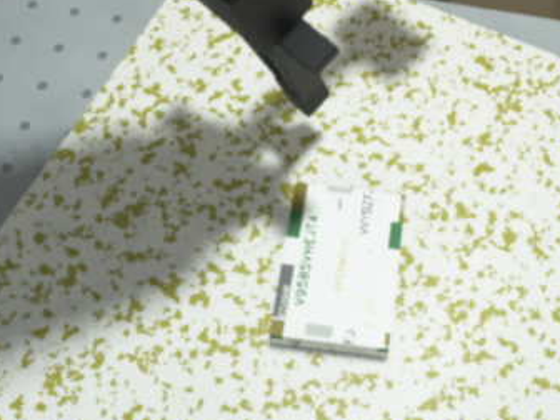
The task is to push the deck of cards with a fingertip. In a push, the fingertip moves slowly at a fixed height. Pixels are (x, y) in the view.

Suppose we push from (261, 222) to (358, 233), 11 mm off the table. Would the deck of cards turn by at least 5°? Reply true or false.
true
